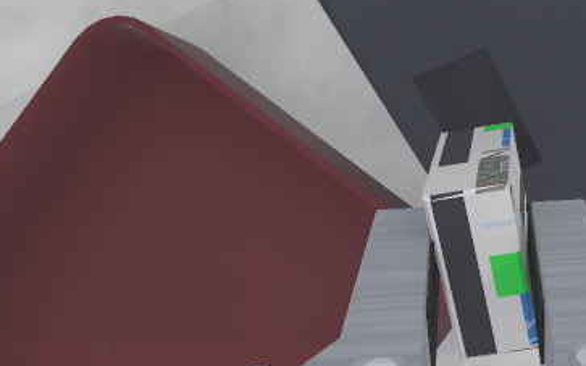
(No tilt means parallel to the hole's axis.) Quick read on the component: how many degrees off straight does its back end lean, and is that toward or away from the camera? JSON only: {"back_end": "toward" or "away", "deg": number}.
{"back_end": "toward", "deg": 18}

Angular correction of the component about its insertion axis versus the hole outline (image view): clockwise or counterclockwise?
counterclockwise

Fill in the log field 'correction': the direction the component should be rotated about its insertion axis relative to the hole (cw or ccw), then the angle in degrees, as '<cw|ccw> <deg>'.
ccw 13

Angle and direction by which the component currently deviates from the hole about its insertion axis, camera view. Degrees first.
13° clockwise

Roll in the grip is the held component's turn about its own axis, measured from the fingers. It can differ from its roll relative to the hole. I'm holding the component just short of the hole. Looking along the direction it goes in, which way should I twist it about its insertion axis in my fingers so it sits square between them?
Clockwise

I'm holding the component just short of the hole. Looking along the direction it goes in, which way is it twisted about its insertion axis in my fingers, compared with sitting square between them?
Counterclockwise

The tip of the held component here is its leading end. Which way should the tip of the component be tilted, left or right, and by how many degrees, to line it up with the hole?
Left, 6 degrees

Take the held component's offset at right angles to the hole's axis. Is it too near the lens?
No
